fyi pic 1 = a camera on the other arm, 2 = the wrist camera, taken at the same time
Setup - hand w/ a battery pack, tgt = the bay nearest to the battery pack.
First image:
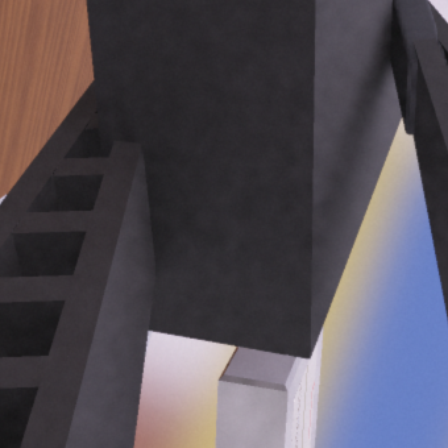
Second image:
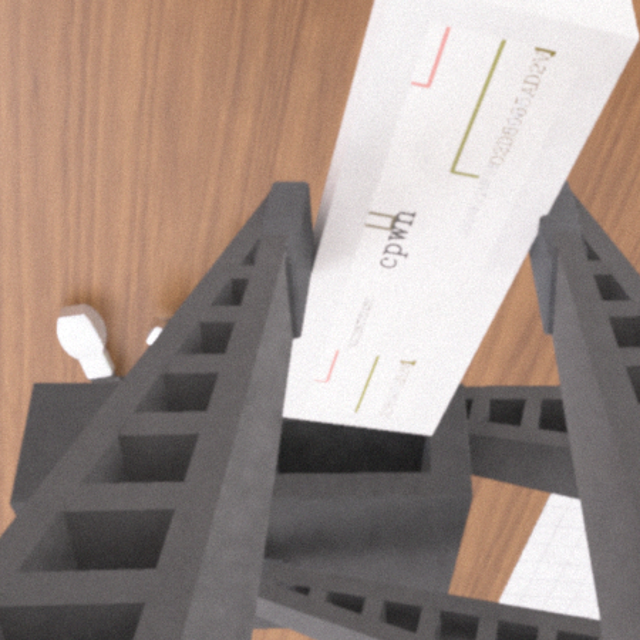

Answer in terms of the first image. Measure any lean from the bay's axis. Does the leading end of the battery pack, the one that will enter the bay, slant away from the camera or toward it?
away
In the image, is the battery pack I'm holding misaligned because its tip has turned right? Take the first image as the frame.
Yes
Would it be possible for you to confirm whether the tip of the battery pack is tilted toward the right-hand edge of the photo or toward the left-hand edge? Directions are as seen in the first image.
It is tilted toward the right-hand edge.
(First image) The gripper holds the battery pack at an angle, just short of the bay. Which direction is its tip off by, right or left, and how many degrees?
Right, 3 degrees
